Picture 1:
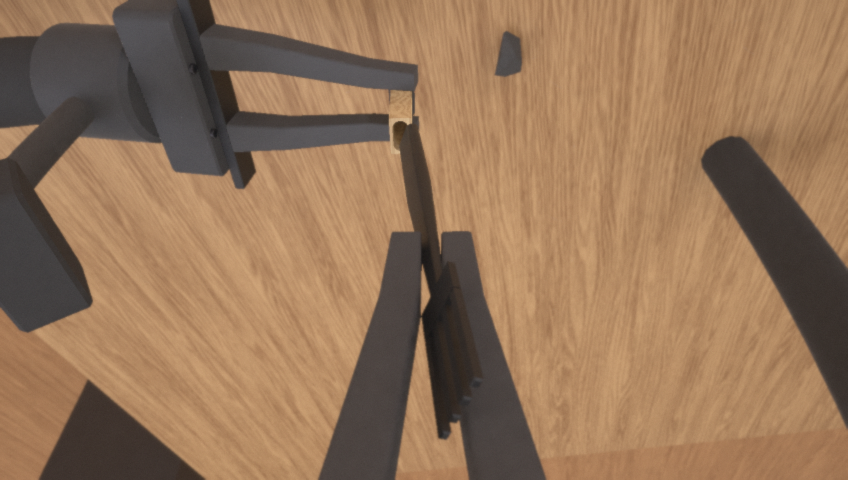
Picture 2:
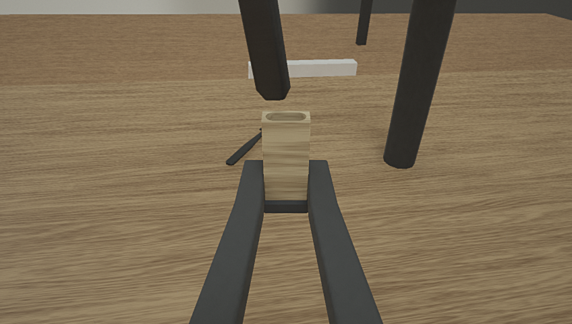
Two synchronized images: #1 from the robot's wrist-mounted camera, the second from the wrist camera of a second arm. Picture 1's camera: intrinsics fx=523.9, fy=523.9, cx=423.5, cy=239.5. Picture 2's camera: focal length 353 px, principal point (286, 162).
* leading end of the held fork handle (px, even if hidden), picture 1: (408, 134)
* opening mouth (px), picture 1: (400, 136)
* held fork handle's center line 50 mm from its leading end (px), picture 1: (418, 189)
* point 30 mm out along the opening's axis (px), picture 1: (399, 176)
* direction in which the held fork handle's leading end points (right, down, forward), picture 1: [-0.10, -0.55, 0.83]
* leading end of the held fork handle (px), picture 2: (275, 98)
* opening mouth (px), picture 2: (286, 116)
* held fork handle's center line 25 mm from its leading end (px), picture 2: (262, 27)
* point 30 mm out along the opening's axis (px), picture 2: (286, 31)
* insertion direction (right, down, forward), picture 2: [0.00, 0.83, 0.56]
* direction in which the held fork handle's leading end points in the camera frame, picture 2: [0.15, 0.86, 0.49]
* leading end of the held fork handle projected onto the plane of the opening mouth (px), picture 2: (275, 112)
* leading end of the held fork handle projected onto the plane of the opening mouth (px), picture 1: (408, 128)
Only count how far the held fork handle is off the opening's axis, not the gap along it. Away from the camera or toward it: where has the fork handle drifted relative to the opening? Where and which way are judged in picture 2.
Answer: Away from it
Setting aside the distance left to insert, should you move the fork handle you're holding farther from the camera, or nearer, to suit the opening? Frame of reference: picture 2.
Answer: Nearer
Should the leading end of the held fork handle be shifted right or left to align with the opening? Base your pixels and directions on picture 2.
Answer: right
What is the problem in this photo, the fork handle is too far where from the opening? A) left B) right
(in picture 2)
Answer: A
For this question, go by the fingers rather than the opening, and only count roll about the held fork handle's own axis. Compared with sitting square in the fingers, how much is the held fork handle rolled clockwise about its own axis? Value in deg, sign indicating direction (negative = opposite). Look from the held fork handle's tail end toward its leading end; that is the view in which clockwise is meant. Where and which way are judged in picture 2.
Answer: 21
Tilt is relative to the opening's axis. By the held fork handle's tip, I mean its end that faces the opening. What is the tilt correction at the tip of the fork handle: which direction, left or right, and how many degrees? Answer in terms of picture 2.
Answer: Left, 9°
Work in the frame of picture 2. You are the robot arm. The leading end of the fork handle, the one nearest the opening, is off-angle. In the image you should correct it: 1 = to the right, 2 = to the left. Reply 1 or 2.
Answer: 2
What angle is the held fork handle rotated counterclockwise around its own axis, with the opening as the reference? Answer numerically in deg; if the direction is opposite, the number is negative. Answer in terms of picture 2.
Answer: -22
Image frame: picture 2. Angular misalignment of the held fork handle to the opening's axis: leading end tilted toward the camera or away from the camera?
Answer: toward
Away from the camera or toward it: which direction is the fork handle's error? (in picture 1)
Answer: Toward the camera.
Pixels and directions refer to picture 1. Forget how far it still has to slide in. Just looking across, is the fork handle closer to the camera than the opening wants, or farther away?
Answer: closer
